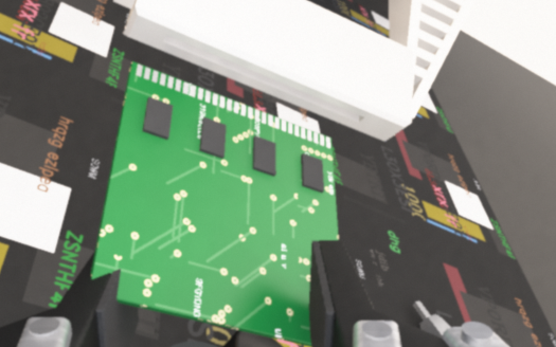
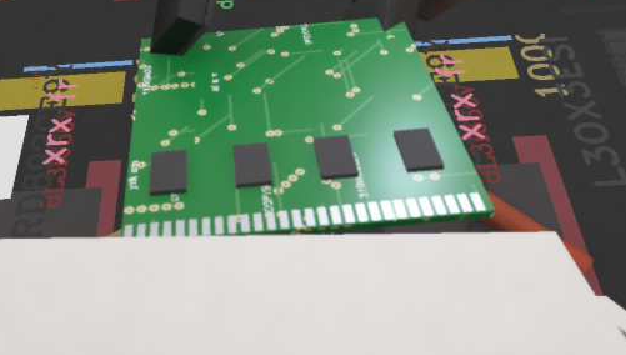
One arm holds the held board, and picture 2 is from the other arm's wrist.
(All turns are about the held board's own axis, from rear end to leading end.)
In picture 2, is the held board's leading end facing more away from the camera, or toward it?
Toward
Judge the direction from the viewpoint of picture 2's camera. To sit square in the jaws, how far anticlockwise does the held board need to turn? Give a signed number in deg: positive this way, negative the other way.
-29
